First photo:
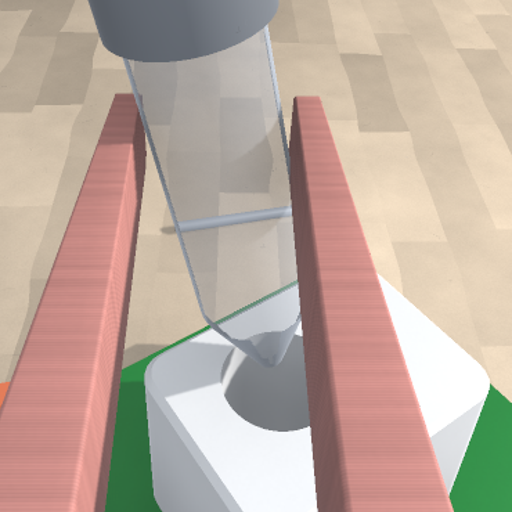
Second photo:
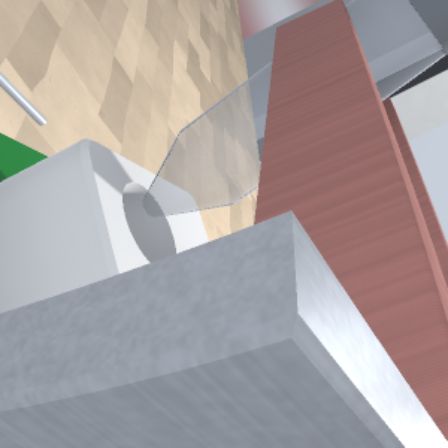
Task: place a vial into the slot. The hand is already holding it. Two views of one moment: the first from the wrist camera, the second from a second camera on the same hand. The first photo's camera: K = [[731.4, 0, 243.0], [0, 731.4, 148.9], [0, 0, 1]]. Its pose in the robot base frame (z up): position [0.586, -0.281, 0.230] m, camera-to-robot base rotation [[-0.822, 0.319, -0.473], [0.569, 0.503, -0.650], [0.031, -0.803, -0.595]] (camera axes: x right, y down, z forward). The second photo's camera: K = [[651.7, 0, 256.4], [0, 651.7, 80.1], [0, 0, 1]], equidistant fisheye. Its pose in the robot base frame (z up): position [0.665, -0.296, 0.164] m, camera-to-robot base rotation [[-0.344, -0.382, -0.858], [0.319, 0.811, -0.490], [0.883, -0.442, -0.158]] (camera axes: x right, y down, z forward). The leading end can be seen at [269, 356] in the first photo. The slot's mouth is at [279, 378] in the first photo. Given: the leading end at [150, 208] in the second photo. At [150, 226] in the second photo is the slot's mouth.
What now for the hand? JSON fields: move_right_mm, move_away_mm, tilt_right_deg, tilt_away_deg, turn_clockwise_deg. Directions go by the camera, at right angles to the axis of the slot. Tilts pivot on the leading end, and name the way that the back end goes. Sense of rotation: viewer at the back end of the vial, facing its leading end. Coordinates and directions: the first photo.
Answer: {"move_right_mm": 2.5, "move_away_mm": -4.8, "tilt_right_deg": 11, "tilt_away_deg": 2, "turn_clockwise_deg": 0}
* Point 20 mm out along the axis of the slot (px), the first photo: [285, 315]
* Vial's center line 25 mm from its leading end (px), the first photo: [251, 278]
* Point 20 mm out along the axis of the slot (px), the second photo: [218, 195]
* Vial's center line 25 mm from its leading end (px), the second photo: [222, 156]
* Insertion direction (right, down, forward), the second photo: [-0.88, 0.44, 0.16]
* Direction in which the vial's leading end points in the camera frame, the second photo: [-0.77, 0.58, 0.25]
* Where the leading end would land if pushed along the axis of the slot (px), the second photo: [147, 209]
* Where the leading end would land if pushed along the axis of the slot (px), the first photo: [269, 358]
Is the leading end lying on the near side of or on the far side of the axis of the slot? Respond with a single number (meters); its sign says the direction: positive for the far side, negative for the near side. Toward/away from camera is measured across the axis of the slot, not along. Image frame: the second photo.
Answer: 0.0032
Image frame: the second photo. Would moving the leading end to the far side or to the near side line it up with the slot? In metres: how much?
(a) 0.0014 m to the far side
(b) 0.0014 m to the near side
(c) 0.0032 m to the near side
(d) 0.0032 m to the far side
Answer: c
